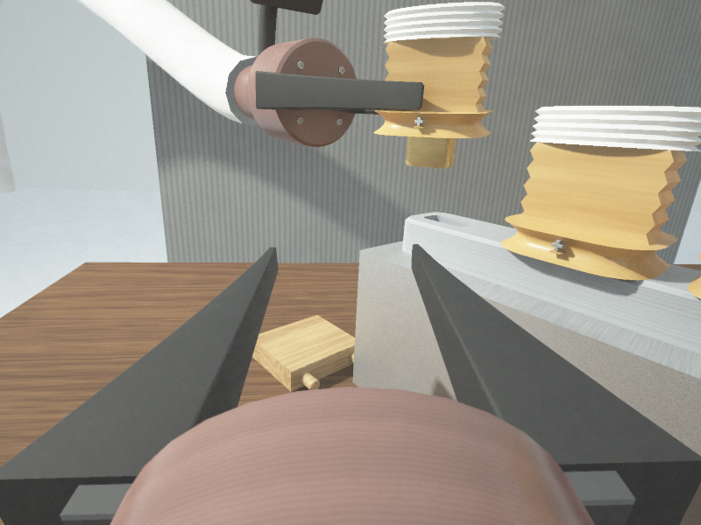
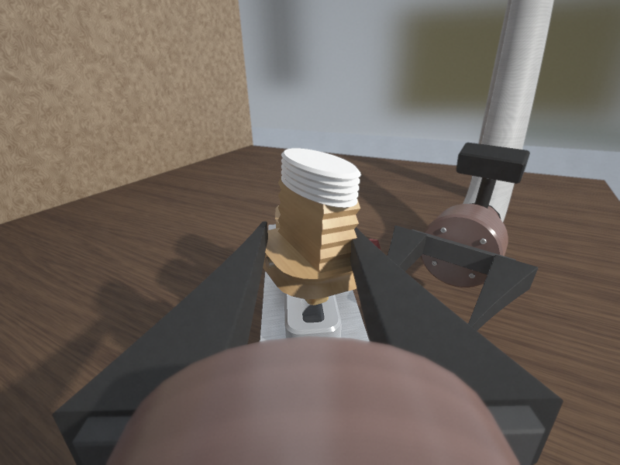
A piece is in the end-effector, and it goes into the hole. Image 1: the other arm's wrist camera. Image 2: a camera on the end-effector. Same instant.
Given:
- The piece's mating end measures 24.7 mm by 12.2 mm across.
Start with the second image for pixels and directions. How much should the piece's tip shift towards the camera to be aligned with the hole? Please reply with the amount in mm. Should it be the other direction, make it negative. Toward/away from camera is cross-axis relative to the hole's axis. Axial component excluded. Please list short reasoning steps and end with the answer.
The second image: tip at [309, 291], hole at [312, 308]
The first image: tip at [429, 165], hole at [447, 220]
Let g be the gap along the axis, d the offset away from the second image's camera, and s the offset to the right in the second image
s ≈ -1.2 mm
In the second image it looks 9.1 mm out along the axis: 0.77 g + 0.64 d = 9.1
In the first image it looks 28.4 mm out along the axis: 0.98 g - 0.13 d - 0.16 s = 28.4
Solving: g = 26.4 mm, d = -17.6 mm
Answer: -17.6

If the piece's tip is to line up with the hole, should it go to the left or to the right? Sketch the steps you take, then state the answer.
Tip at [309, 291], hole at [312, 308]
Gap along the axis ≈ 26.5 mm
Pushed straight in, it lands at [310, 328]
Its miss has a component of 2.0 px to the left
Scale that way ≈ 1.65 px/mm
Offset = 2.0 / 1.65 = 1.2 mm
Answer: right

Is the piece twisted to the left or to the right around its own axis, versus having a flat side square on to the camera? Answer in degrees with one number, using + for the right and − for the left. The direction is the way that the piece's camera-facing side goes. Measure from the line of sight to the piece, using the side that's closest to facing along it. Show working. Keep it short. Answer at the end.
Across its tip, its midline runs from [300, 294] to [318, 289]
Square to the camera, that would run from [299, 290] to [320, 292]
So it's rolled about 30° to the right
Answer: 30

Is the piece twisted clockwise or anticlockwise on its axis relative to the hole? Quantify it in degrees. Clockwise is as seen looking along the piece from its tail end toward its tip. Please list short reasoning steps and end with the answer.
Across its tip, its midline runs from [300, 294] to [318, 289]
Matched to the hole, that would run from [299, 291] to [320, 291]
So it's rolled about 23° anticlockwise
Answer: anticlockwise, 23 degrees

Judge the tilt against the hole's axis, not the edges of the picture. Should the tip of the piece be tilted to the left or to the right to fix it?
The tip should be tilted to the right.

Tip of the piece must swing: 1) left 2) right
2

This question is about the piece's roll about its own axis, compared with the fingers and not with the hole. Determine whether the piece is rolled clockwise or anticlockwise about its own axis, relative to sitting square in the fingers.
anticlockwise

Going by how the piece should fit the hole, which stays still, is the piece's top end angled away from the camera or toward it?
The top end is angled 2 degrees away from the camera.

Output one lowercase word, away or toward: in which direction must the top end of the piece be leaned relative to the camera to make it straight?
toward
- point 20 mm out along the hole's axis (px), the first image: [452, 182]
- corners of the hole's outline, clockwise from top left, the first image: [420, 217], [436, 214], [476, 224], [461, 227]
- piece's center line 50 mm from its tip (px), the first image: [437, 62]
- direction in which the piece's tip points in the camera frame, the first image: [0.00, 0.92, 0.39]
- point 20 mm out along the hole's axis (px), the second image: [311, 282]
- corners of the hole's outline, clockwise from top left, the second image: [300, 296], [320, 295], [325, 321], [303, 323]
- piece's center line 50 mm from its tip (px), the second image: [314, 205]
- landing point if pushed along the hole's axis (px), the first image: [424, 213]
